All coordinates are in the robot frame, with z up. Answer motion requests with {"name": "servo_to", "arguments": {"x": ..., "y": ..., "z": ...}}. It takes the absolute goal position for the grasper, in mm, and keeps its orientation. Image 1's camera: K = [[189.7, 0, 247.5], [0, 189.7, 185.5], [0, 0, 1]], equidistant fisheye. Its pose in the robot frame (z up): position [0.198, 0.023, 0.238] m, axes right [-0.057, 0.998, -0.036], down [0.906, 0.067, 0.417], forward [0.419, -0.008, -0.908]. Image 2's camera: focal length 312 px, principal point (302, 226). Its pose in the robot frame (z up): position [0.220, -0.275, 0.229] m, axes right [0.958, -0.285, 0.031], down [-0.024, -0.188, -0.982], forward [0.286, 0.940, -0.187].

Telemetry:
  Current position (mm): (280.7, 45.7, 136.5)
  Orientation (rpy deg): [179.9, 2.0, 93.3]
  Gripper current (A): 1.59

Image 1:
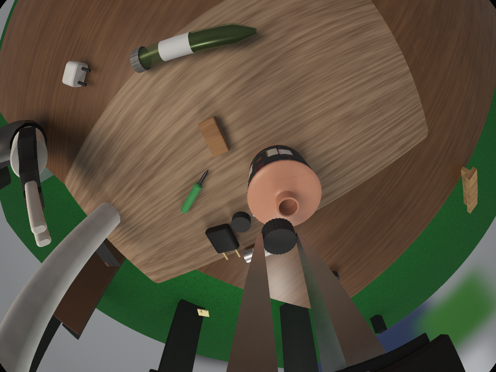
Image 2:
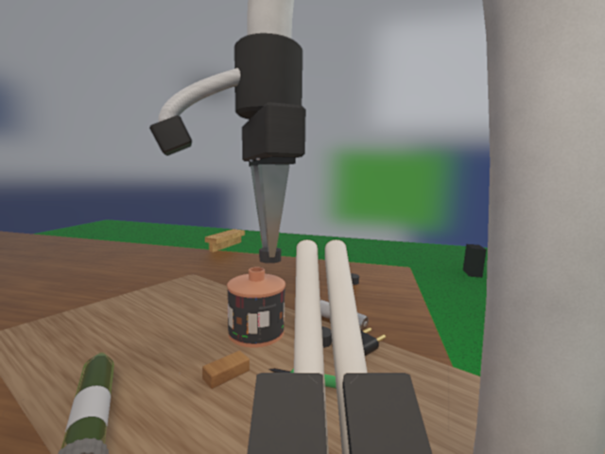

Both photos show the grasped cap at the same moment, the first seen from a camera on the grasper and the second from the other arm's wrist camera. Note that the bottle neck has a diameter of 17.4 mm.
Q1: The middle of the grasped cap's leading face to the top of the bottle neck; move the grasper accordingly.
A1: {"name": "servo_to", "arguments": {"x": 267.0, "y": 53.1, "z": 124.7}}
